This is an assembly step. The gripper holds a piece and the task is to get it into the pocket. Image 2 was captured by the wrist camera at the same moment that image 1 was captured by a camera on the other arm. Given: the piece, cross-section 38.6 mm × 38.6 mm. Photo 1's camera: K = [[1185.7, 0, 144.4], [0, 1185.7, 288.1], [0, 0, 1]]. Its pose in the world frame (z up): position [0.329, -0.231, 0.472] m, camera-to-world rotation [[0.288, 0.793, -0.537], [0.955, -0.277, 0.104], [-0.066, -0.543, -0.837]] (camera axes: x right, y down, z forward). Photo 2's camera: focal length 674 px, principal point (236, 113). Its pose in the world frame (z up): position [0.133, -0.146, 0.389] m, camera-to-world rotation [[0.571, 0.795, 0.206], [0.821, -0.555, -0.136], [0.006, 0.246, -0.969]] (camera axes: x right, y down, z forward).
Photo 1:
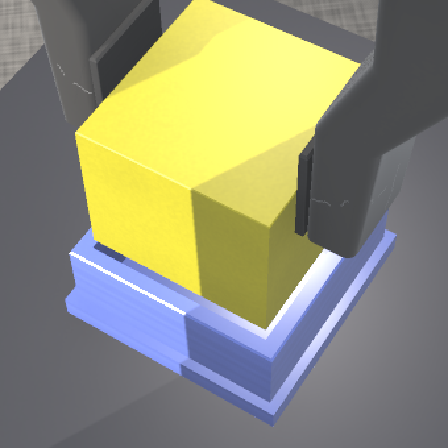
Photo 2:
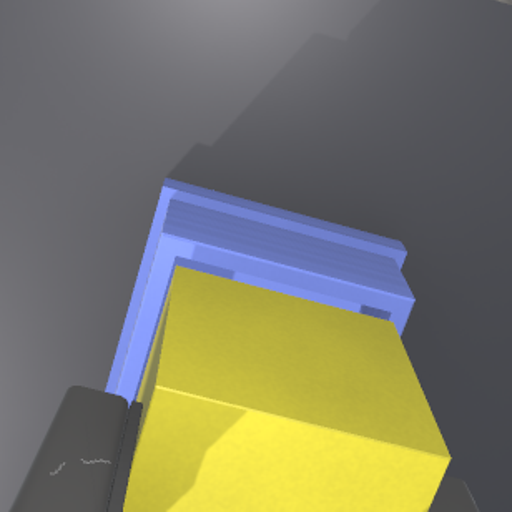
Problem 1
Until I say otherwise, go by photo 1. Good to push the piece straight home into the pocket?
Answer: Yes. It's lined up and straight, so push it straight in.

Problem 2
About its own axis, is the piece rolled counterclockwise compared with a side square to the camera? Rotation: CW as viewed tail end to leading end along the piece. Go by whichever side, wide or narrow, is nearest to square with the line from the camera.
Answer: No
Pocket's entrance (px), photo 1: (231, 220)
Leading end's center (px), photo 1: (231, 213)
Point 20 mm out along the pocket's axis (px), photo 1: (231, 155)
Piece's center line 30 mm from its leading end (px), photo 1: (230, 110)
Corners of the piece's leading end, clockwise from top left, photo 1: (202, 110), (368, 187), (265, 331), (93, 240)
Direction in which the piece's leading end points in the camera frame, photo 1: [0.07, 0.54, 0.84]
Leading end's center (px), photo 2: (253, 388)
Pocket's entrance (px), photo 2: (252, 379)
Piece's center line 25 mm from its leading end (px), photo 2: (259, 502)
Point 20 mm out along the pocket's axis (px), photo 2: (256, 462)
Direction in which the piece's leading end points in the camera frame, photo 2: [-0.01, -0.25, 0.97]
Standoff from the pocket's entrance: 0.25 cm
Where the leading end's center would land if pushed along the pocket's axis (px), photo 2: (253, 379)
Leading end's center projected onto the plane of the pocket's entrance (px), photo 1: (231, 221)
